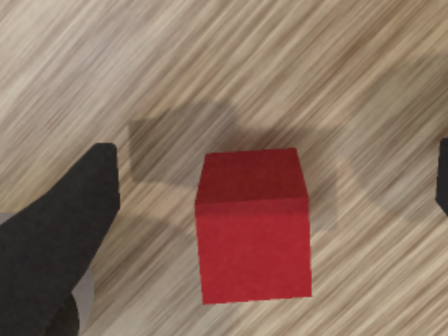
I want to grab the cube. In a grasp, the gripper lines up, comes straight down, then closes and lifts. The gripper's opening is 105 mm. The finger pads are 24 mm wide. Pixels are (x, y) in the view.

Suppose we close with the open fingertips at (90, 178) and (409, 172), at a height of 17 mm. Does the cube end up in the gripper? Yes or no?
Yes
